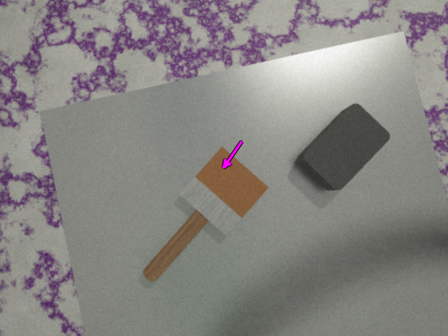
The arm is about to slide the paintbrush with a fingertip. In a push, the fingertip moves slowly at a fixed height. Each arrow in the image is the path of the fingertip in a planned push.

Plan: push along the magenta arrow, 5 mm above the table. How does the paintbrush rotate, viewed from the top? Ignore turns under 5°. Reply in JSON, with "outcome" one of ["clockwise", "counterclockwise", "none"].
{"outcome": "none"}
